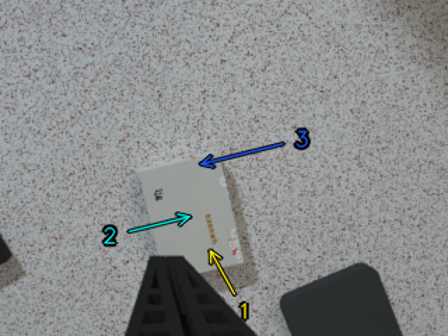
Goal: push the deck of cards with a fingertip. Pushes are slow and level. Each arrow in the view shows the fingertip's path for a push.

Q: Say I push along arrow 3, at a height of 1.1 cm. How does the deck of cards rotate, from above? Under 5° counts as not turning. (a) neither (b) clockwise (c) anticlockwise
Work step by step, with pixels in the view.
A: The push goes from (283, 143) to (201, 164).
In the view, it goes mostly left.
The center of mass is at (189, 215).
The push's line passes above the center of mass.
Pushing left, above the center of mass, turns it counterclockwise.
Answer: c
